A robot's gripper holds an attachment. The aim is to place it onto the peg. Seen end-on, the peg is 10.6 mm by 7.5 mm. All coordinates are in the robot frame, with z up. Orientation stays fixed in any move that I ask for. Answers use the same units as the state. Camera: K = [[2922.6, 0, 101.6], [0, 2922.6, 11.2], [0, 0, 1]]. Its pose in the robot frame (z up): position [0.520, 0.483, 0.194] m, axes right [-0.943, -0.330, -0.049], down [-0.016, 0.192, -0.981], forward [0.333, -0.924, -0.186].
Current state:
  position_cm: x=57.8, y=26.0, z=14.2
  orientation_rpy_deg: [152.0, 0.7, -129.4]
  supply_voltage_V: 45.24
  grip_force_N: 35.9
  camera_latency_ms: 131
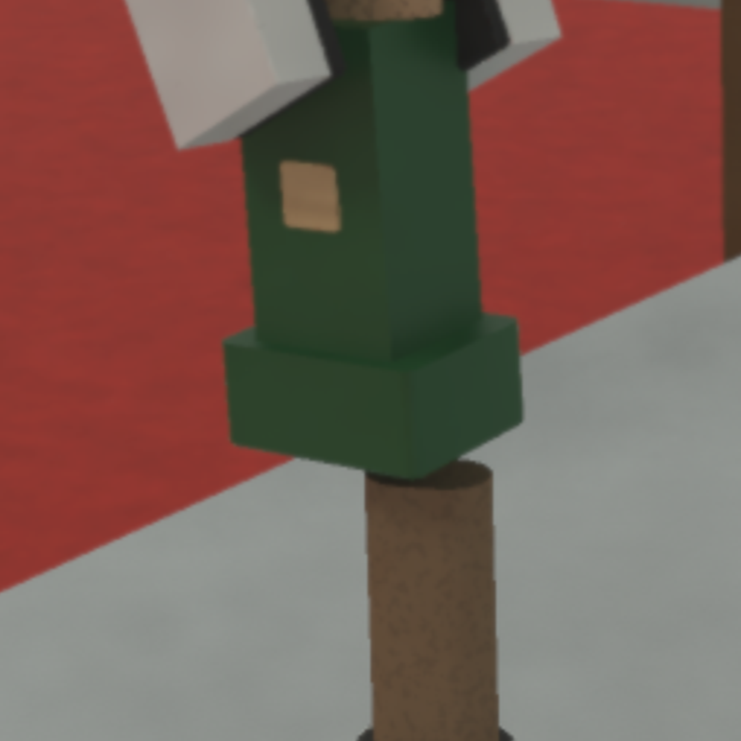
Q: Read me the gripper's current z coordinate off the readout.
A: 14.2 cm
